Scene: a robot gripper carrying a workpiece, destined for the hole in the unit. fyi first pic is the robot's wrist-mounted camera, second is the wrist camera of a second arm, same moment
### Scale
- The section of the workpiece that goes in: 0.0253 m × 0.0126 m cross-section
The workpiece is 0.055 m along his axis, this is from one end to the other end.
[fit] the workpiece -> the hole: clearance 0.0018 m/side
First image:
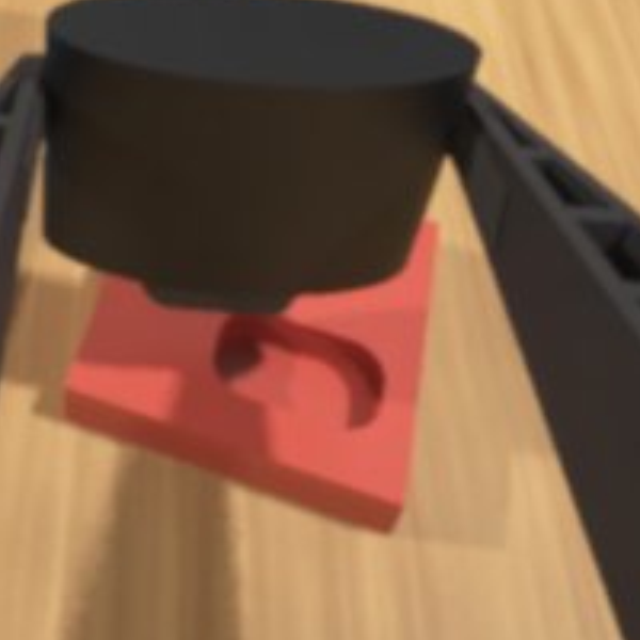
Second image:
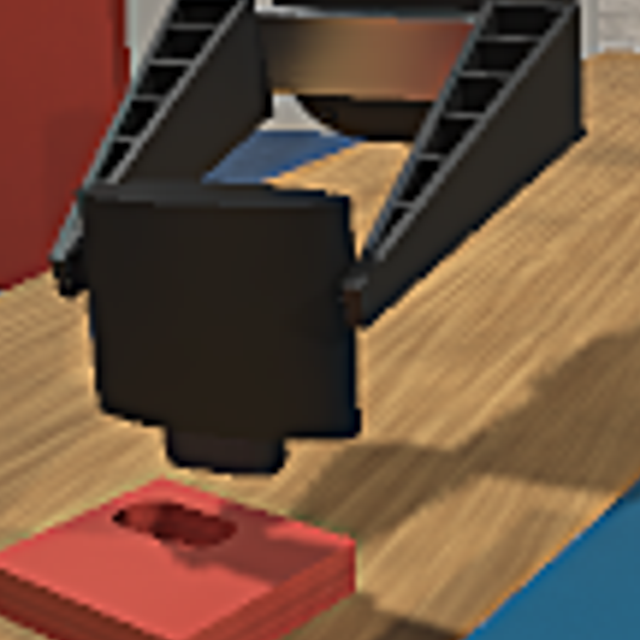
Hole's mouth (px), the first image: (298,367)
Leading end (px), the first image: (217,279)
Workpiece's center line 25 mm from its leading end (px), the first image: (235,181)
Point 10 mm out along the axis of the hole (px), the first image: (307,336)
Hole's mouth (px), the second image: (174,523)
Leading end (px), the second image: (227,461)
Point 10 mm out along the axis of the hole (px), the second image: (171,480)
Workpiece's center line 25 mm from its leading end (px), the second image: (218,344)
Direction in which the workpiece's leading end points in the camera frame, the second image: [0.05, 0.89, 0.45]
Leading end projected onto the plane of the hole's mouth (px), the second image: (230,542)
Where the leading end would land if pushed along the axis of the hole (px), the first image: (207,336)

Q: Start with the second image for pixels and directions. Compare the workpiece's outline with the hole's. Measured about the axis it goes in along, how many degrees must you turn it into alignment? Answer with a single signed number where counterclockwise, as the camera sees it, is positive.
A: -15 degrees

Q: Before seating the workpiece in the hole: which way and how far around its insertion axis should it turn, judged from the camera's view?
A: clockwise 15°

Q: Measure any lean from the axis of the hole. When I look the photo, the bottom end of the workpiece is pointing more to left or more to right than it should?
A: right

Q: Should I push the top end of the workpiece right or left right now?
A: Right

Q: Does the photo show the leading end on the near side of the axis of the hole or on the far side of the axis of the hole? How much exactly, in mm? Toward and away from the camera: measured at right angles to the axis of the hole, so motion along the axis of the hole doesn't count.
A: 11.1 mm to the near side

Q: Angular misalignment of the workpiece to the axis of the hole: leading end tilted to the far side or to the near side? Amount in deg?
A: 2 degrees to the far side
